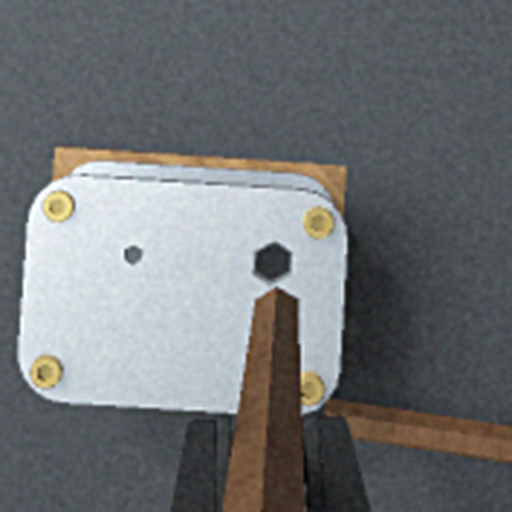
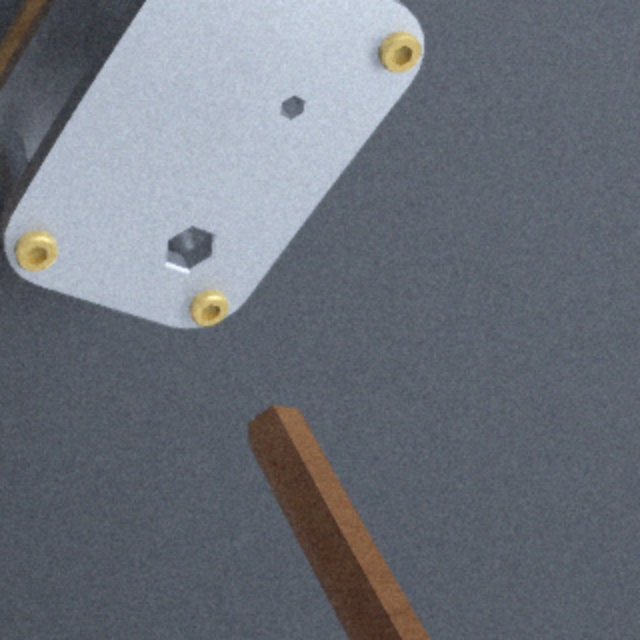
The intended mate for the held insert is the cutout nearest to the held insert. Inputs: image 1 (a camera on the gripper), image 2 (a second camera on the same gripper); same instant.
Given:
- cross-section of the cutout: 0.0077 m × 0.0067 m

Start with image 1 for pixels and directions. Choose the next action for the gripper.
Turn the held insert 5° clockwise, as seen from its back end. Then push it straight in.

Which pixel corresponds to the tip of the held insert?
(277,311)

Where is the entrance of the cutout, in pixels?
(273,264)

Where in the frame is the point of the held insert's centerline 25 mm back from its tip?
(274,359)

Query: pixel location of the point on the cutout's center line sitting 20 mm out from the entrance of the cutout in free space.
(275,288)

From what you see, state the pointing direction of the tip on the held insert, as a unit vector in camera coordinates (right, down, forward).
[0.03, 0.06, 1.00]

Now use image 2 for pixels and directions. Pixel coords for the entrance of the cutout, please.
(190,250)

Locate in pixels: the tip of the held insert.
(272,425)

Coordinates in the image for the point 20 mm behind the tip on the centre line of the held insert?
(337,546)

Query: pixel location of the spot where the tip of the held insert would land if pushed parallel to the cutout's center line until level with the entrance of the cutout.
(190,250)

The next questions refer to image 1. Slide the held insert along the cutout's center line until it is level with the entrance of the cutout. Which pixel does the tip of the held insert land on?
(273,264)

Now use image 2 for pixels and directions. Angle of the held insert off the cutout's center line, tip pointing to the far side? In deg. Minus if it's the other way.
1
